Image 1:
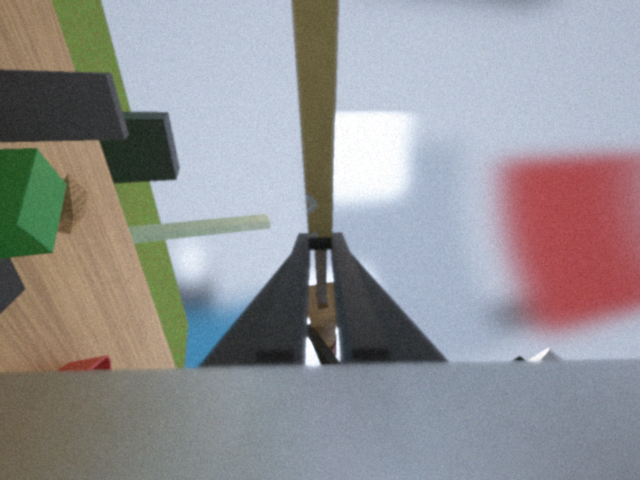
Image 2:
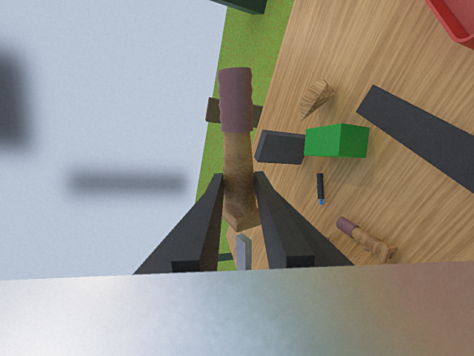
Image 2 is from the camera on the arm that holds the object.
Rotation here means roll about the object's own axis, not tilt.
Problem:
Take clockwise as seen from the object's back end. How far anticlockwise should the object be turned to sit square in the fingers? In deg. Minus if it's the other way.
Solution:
-26

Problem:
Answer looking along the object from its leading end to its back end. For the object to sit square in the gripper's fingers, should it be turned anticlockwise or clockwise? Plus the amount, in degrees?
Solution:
Anticlockwise, 26°

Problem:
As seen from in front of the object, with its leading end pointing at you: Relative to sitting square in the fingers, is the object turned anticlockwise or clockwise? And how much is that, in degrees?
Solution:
Clockwise, 26°

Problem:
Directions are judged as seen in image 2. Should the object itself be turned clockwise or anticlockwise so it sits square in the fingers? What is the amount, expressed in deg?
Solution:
Clockwise, 26°
